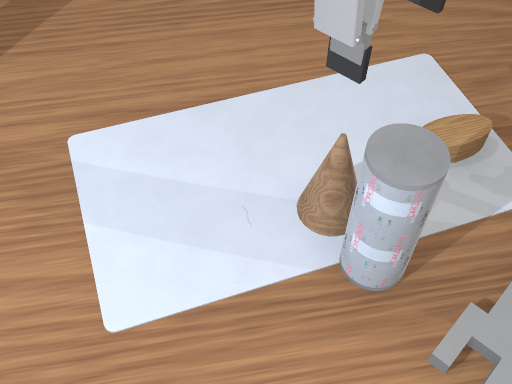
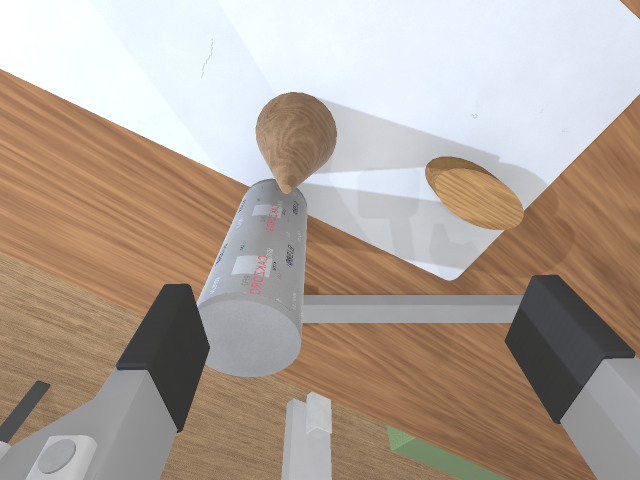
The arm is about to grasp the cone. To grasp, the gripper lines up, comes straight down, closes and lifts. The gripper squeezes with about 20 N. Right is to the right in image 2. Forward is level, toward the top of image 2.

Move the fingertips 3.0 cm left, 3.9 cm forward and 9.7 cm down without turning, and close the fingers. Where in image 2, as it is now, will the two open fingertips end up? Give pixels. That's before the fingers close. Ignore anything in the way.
[181, 105] and [369, 100]

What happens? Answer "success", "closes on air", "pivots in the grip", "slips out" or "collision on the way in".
closes on air
